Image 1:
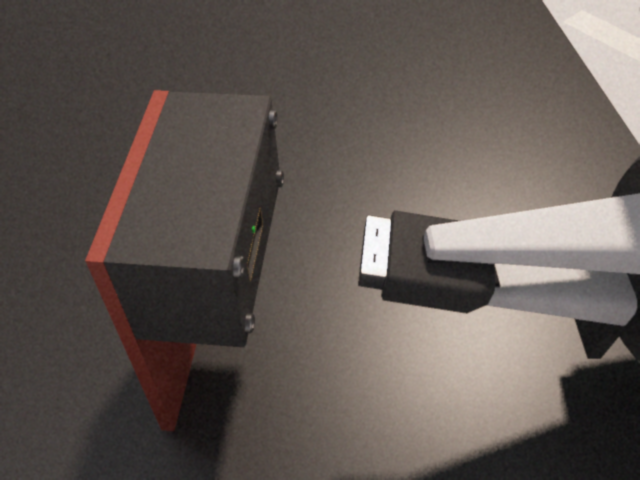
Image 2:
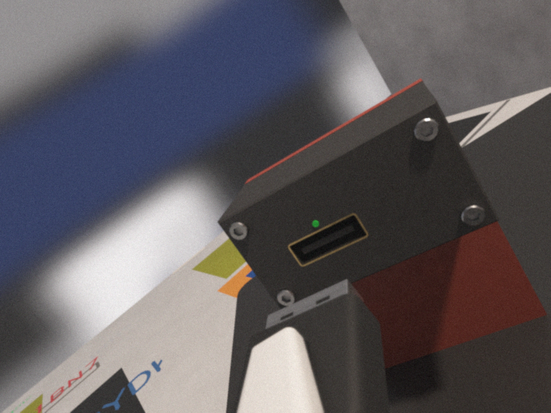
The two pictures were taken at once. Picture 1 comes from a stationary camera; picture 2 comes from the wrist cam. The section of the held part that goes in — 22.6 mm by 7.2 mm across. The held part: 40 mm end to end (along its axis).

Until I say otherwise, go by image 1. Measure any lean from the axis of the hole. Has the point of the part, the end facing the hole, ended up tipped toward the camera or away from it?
Toward the camera
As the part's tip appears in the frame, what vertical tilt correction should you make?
Tip tilted down
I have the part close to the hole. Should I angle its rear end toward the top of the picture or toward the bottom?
Top
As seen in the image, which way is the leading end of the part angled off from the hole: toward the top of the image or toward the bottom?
top
